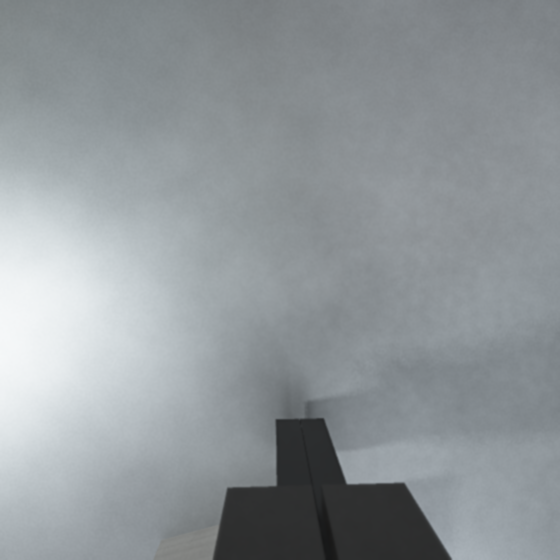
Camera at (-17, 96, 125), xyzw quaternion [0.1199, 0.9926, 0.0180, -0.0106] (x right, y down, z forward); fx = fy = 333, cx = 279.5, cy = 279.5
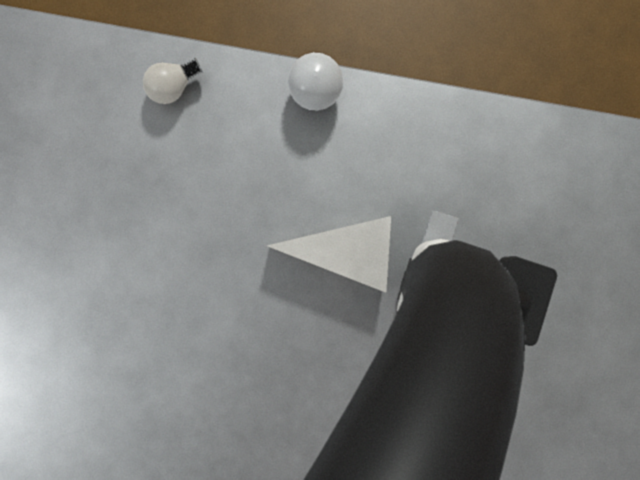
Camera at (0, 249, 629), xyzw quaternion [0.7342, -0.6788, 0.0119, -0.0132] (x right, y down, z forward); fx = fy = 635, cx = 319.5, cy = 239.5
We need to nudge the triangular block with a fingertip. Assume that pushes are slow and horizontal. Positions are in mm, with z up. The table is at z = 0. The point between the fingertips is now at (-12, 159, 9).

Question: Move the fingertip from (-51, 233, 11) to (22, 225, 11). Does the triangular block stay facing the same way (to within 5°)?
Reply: Yes.
